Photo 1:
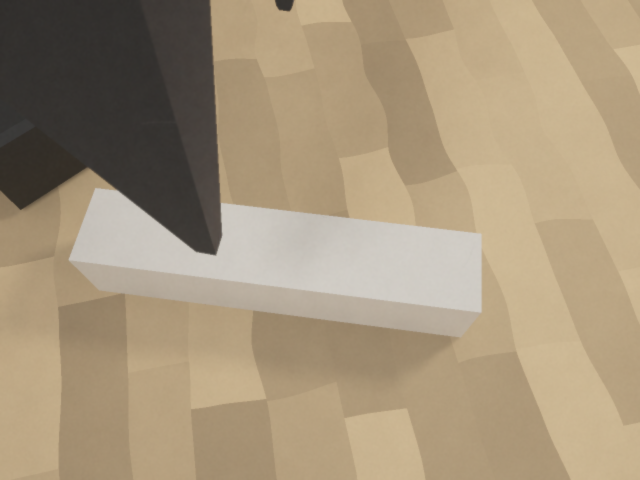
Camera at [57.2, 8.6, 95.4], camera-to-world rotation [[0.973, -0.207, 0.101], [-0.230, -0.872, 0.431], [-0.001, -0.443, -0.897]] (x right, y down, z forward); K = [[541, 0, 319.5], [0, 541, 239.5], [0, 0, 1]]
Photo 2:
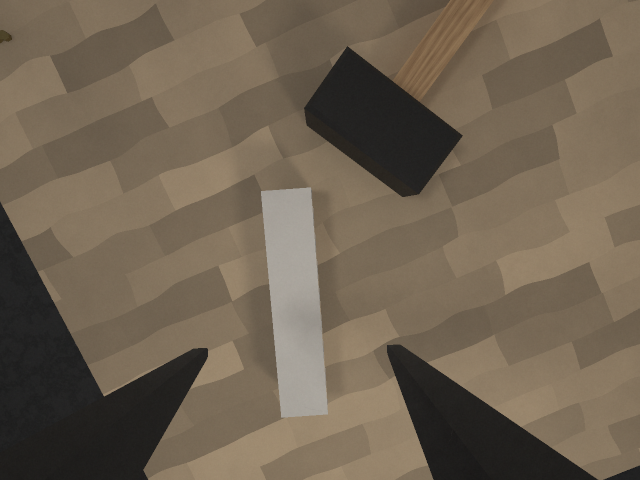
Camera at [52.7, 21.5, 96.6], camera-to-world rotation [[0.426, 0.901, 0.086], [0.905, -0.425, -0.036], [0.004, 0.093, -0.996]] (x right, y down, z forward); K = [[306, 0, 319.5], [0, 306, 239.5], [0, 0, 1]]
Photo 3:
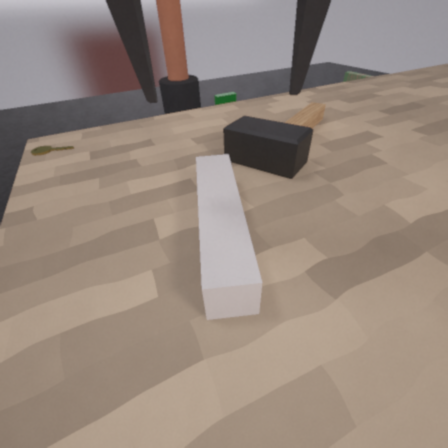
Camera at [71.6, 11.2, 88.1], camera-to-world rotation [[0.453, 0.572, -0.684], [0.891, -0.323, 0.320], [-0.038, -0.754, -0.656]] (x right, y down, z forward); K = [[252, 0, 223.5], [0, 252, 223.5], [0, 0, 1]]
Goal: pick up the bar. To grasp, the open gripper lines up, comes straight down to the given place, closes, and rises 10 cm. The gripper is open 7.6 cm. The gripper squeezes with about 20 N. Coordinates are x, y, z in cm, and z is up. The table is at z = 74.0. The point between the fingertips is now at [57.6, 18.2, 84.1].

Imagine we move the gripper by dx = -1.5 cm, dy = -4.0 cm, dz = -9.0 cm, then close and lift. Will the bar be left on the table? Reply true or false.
true

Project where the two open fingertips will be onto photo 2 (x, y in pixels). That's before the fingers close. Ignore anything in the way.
[194, 299] and [300, 297]

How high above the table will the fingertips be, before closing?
1.1 cm
